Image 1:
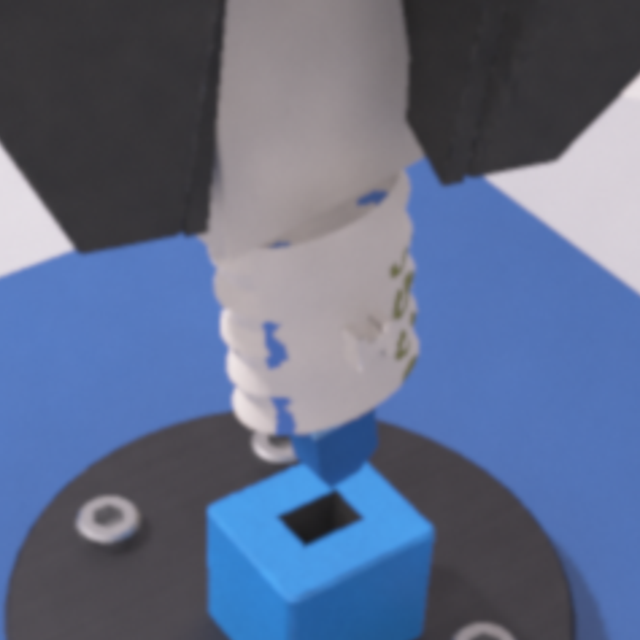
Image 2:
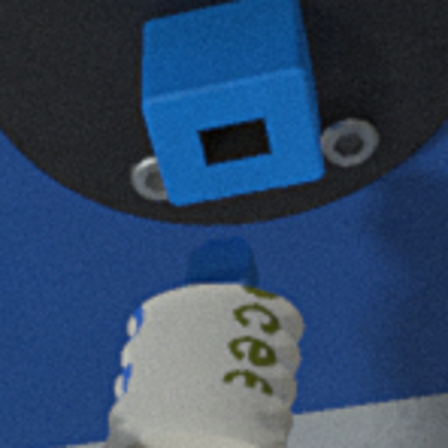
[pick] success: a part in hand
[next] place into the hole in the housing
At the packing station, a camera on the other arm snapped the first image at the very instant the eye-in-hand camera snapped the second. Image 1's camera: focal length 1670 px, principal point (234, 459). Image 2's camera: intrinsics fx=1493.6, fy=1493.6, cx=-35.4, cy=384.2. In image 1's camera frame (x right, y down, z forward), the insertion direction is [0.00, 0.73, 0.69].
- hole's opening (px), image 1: (320, 517)
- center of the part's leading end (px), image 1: (338, 473)
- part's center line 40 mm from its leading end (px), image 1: (291, 49)
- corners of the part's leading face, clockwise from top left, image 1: (316, 475), (345, 458), (359, 471), (330, 489)
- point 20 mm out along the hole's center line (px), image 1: (330, 340)
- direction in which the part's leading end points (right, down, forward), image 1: [0.12, 0.69, 0.72]
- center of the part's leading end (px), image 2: (227, 245)
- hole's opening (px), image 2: (234, 142)
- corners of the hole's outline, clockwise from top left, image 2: (196, 130), (264, 117), (272, 153), (206, 166)
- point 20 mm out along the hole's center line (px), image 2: (241, 282)
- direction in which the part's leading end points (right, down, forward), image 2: [0.22, -0.72, 0.66]
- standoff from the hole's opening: 9.8 mm
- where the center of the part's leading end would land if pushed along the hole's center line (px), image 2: (224, 179)
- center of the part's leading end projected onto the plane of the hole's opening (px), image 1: (332, 556)
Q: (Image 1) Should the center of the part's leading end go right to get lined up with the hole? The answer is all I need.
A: no
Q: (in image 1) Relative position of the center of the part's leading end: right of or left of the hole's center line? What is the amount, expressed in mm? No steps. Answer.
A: right, 1.2 mm
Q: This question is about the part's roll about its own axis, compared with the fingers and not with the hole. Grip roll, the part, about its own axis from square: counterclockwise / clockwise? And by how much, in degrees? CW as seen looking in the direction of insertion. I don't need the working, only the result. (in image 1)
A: counterclockwise, 16°
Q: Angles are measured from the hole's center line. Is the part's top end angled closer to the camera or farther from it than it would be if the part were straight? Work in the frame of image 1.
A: It's angled closer to the camera.
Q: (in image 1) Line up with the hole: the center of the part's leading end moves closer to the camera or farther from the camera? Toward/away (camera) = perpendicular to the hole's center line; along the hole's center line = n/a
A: farther
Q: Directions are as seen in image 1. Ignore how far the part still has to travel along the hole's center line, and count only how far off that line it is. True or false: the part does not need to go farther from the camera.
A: False
